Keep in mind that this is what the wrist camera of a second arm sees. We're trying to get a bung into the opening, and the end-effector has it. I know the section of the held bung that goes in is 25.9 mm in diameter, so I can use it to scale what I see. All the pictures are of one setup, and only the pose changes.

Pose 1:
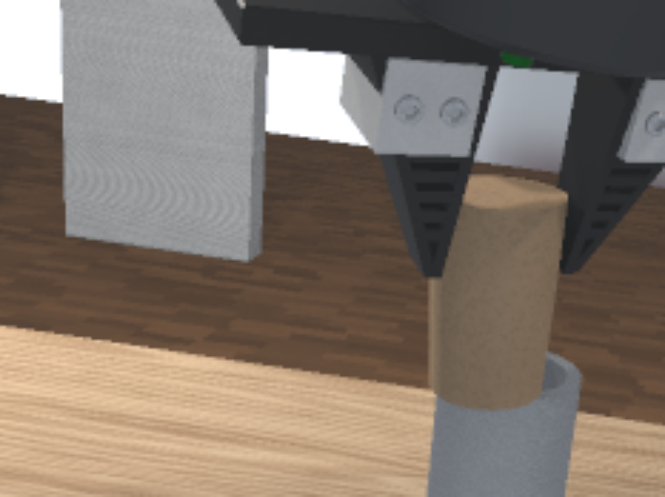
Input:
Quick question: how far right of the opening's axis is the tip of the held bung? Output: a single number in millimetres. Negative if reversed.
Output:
-5
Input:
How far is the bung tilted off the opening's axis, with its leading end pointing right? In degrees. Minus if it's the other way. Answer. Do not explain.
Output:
2
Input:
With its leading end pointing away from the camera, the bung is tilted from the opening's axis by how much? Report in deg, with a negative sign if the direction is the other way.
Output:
2
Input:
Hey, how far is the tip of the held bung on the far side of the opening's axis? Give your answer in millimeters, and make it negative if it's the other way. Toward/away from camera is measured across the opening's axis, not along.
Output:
-17

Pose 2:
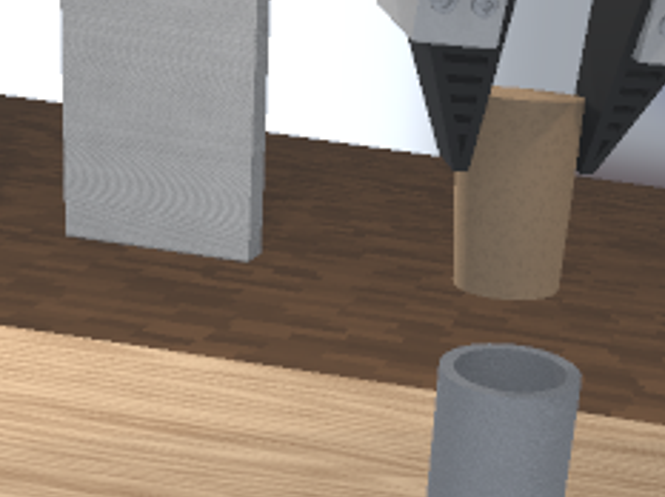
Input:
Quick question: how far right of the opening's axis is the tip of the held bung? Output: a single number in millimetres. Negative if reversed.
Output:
-3
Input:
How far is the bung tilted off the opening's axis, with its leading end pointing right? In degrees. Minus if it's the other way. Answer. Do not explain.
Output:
2
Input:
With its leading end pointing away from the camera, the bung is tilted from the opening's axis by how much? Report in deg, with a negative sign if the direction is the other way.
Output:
-1
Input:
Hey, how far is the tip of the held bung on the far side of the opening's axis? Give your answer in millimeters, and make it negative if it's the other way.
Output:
1

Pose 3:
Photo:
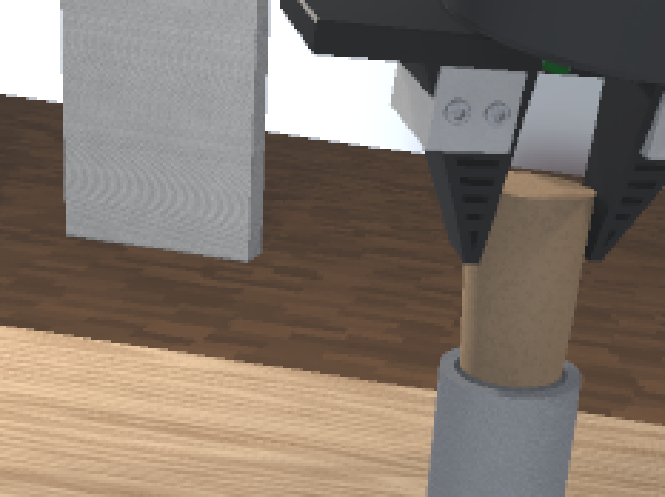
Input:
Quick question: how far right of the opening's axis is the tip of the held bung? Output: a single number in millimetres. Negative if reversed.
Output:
0
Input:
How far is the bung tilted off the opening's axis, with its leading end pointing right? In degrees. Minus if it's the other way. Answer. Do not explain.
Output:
0
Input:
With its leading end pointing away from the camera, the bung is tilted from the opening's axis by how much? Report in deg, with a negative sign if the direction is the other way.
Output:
0
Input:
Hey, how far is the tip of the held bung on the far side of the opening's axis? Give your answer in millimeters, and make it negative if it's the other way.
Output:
0

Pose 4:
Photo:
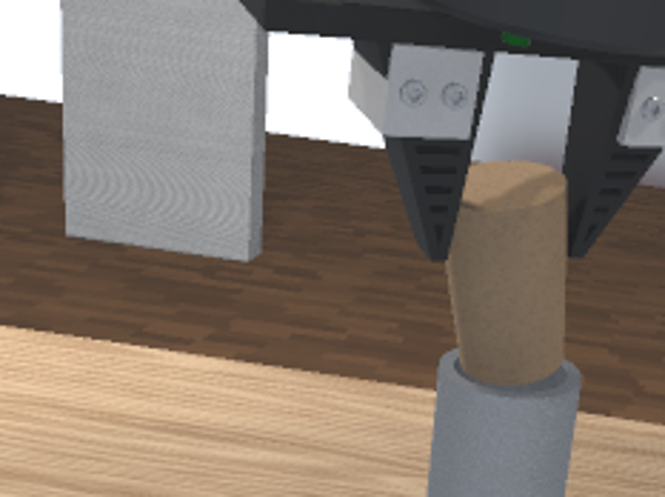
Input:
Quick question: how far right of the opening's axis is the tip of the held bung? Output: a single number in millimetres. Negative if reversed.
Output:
0
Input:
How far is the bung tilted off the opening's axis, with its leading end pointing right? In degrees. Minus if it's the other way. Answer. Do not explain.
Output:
9
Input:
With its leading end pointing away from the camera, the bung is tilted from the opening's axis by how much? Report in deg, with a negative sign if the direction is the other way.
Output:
11
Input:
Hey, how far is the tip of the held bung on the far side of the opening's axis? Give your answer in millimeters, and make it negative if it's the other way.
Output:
0

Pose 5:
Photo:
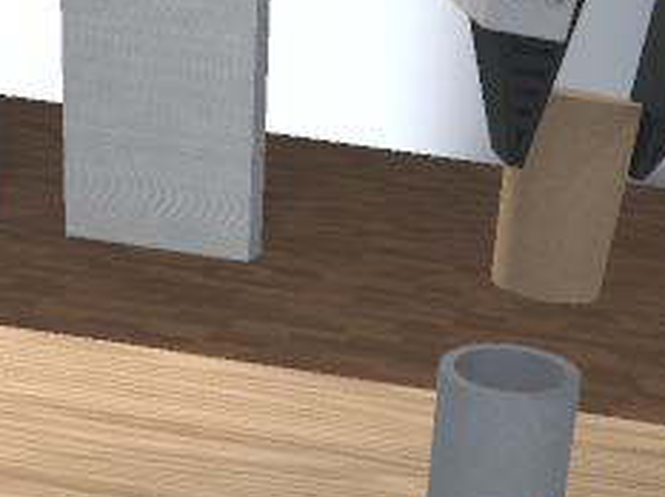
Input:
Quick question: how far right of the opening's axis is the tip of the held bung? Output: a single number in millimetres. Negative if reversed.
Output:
5
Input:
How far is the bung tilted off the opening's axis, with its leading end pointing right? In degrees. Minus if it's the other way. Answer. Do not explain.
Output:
-3
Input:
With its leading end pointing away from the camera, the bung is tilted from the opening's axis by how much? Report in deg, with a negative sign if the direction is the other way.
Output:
-2
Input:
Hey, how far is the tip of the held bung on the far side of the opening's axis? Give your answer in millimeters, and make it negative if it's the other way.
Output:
-3

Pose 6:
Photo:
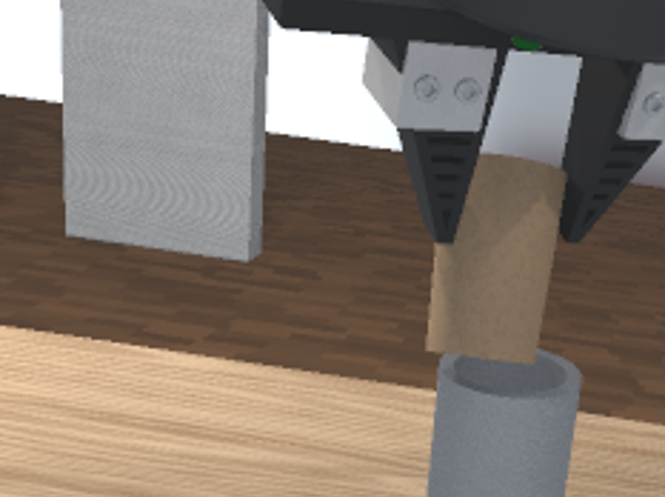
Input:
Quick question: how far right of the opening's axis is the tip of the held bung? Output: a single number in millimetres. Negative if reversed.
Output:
-7
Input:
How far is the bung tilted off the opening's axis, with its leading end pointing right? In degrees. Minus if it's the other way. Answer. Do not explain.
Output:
-1
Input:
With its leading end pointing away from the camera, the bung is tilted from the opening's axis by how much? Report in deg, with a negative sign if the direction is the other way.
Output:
-21
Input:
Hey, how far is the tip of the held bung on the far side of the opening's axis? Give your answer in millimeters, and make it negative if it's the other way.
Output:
-9

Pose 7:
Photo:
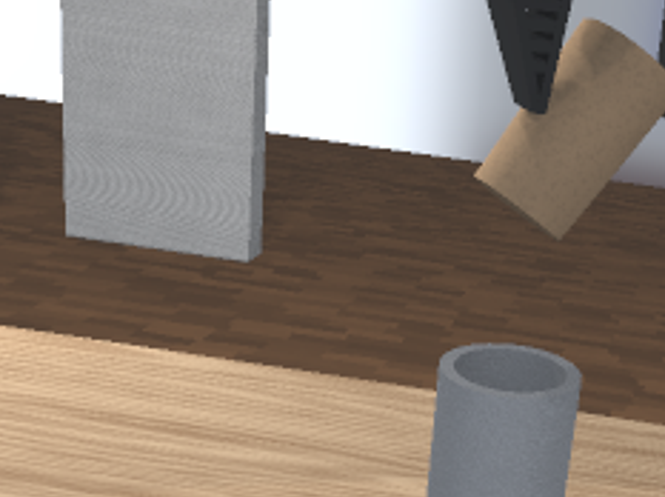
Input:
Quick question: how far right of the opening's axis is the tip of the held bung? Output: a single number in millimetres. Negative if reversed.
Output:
-3
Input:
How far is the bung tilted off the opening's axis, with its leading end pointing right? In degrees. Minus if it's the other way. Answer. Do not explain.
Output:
-30
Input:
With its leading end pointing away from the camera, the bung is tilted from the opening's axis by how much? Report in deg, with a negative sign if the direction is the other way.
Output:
-16
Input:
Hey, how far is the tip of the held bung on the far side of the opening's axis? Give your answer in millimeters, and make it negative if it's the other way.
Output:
5

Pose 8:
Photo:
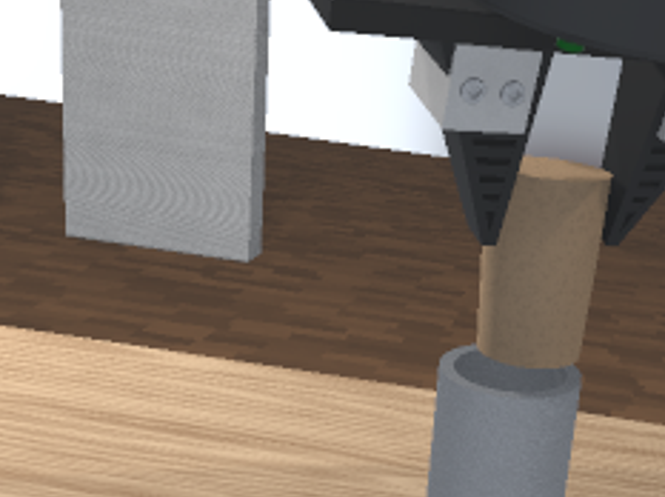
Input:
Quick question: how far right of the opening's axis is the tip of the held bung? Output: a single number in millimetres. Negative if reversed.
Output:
3
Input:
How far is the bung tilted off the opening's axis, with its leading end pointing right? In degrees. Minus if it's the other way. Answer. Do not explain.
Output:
0
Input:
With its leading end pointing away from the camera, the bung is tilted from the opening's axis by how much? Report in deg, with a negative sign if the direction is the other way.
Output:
-1
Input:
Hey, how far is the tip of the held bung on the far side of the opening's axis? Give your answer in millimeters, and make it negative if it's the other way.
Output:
2
